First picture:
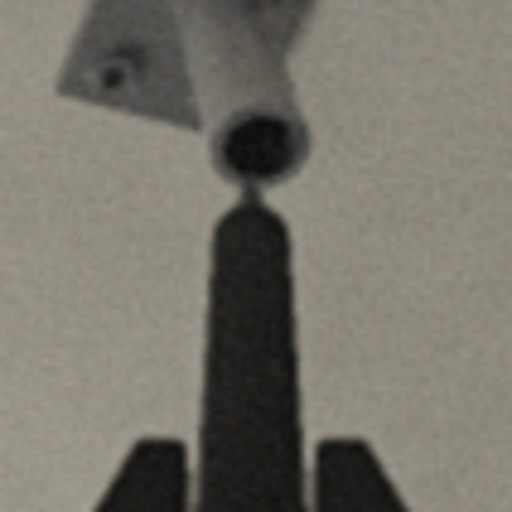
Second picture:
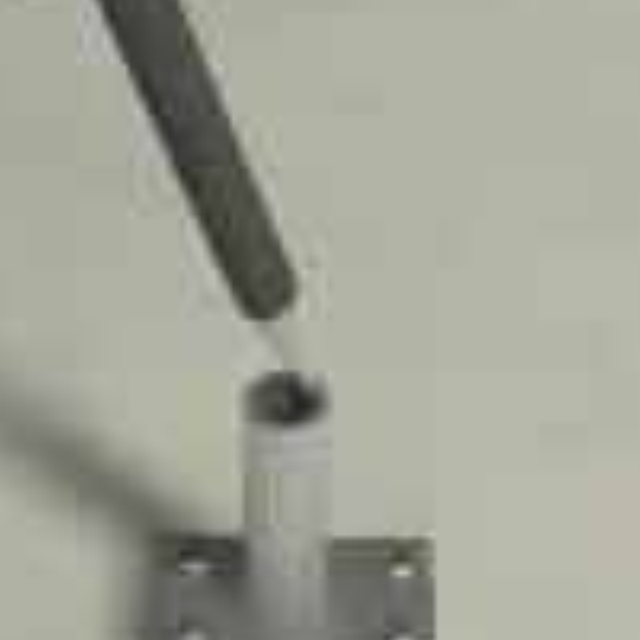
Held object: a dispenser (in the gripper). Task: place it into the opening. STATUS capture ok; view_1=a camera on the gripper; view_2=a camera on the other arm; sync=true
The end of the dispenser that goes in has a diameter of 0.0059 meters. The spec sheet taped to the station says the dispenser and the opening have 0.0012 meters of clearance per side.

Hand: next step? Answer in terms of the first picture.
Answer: Tilt the dispenser's back end 4° right and 20° away from the camera, pivoting on its tip. Shift the dispenser 1.8 mm right and 2.4 mm toward the camera. Then push it straight in.
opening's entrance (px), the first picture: [260, 147]
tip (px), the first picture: [251, 178]
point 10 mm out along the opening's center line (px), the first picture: [276, 201]
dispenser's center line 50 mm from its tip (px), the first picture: [251, 343]
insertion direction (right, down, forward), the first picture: [-0.15, -0.68, 0.72]
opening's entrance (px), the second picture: [286, 400]
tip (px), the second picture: [311, 392]
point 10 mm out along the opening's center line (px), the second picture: [287, 339]
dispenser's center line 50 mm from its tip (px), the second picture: [203, 149]
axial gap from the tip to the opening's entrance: 1.5 mm
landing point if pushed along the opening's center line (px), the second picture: [310, 401]
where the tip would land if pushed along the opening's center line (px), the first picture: [248, 170]
